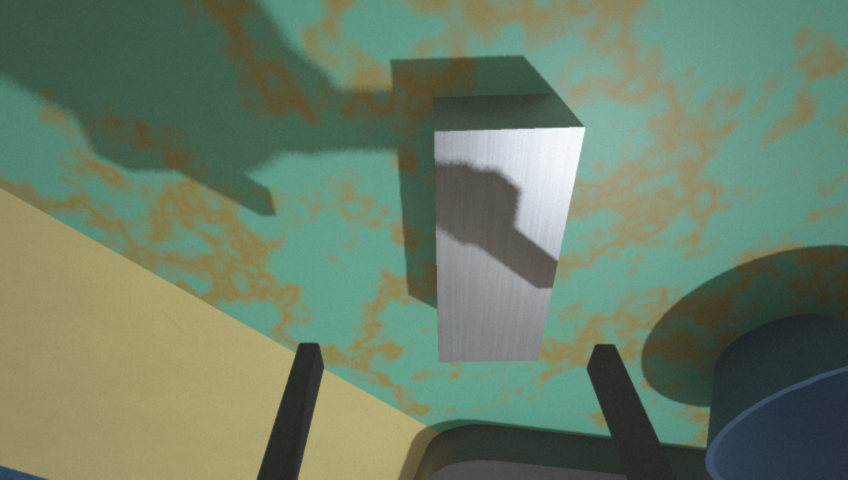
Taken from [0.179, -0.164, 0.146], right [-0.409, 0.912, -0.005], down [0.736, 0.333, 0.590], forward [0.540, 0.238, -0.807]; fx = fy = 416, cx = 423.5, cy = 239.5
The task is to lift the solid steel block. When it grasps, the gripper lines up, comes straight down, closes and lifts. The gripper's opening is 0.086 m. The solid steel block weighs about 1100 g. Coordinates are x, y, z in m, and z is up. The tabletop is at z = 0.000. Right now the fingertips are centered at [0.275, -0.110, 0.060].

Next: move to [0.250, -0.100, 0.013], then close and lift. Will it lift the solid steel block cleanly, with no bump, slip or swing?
Yes.

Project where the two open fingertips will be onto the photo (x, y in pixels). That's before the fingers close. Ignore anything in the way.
[389, 226] and [612, 227]

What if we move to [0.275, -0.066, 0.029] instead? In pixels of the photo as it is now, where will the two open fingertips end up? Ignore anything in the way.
[442, 323] and [654, 324]

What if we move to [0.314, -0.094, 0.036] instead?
[344, 374] and [545, 375]

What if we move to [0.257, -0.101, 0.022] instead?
[377, 252] and [605, 253]

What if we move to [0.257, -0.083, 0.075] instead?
[419, 388] and [723, 389]

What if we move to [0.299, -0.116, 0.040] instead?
[300, 345] and [522, 346]

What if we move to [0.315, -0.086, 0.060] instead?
[352, 432] and [575, 433]

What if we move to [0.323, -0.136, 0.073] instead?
[201, 450] and [452, 451]

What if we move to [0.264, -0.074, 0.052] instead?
[436, 346] and [687, 347]
